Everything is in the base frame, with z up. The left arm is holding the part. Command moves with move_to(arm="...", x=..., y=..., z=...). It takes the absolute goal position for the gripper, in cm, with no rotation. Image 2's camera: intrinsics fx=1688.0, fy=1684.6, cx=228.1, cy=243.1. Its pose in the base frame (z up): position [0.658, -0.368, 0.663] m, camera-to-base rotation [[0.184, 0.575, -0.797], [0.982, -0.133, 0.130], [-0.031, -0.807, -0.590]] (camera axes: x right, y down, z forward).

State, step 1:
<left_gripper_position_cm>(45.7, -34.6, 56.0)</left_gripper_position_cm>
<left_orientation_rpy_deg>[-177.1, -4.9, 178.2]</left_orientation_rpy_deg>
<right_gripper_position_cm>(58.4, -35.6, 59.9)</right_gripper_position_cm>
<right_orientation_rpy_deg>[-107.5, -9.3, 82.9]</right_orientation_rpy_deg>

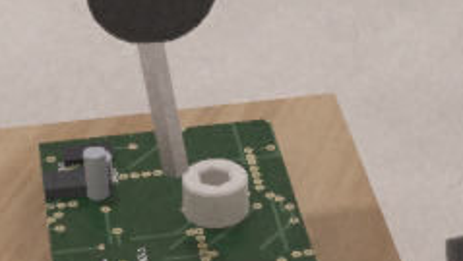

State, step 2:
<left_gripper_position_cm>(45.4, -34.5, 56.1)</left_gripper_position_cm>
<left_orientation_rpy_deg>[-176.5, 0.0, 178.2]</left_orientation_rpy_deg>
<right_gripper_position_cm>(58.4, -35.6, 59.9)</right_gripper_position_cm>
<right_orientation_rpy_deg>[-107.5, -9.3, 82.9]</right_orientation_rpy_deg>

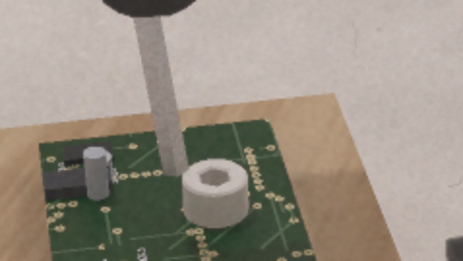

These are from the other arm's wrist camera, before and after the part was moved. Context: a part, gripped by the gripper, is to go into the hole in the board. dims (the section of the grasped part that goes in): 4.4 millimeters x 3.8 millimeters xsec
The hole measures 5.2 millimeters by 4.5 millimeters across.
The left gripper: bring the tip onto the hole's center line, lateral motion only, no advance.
move_to(arm="left", x=44.9, y=-33.8, z=56.1)
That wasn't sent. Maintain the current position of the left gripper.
move_to(arm="left", x=45.4, y=-34.5, z=56.1)
